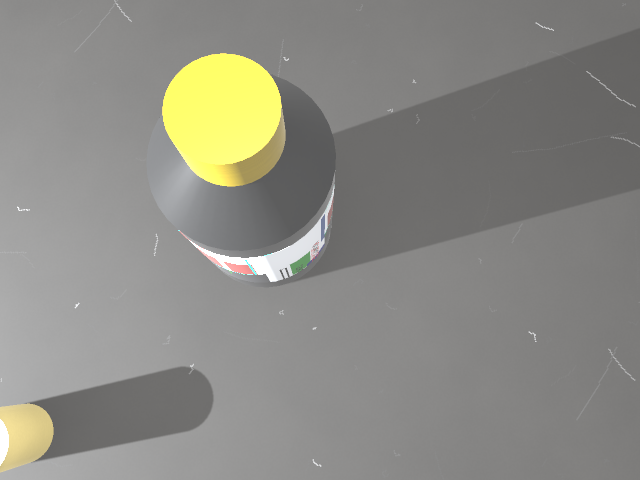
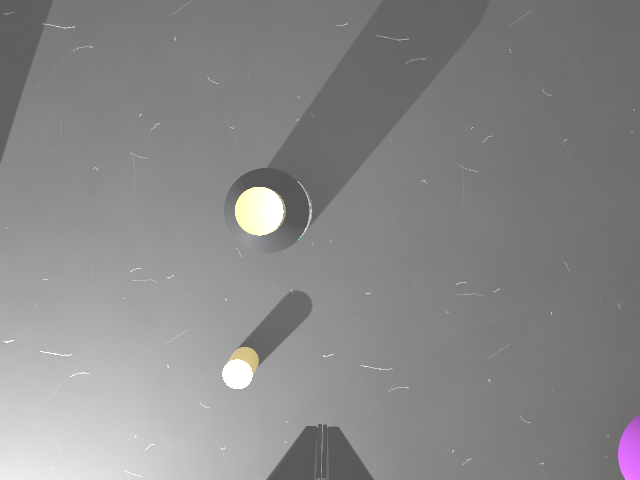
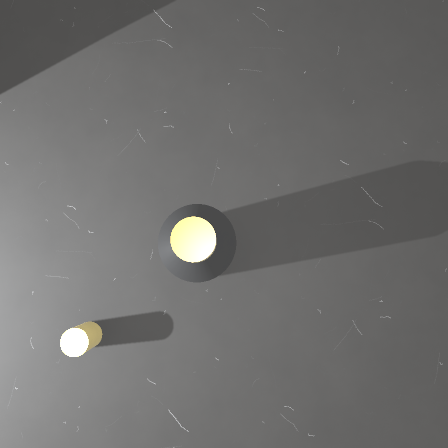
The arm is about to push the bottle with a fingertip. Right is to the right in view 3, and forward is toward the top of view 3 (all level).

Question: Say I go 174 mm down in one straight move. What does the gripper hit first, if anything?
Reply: Nothing
